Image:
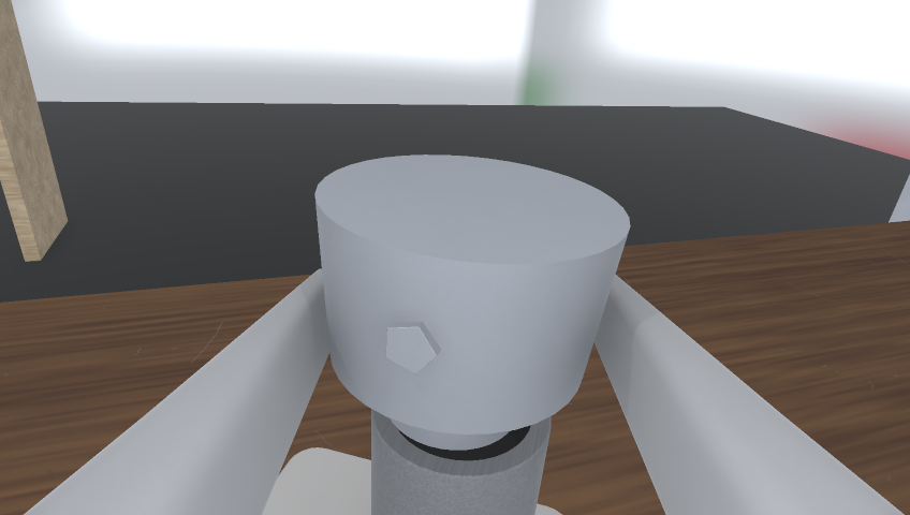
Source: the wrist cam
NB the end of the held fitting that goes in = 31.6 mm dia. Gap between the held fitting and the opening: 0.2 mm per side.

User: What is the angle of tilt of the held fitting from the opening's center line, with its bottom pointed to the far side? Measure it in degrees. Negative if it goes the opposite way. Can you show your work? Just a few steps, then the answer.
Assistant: If it were straight, the held fitting would be seen about 50° from end-on
It's seen about 51° from end-on
Its top leans 51 - 50 = 1° to the far side, so its bottom points to the near side
Answer: -1
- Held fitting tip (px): [452, 401]
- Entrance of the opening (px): [462, 407]
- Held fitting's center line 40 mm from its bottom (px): [469, 239]
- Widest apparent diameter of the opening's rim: 141 px
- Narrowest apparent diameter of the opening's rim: 95 px
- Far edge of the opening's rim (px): [465, 364]
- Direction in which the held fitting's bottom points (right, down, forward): [-0.09, 0.90, 0.43]
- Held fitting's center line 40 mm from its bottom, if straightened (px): [465, 240]
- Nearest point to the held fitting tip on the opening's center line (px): [462, 401]
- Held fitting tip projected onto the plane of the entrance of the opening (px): [451, 406]
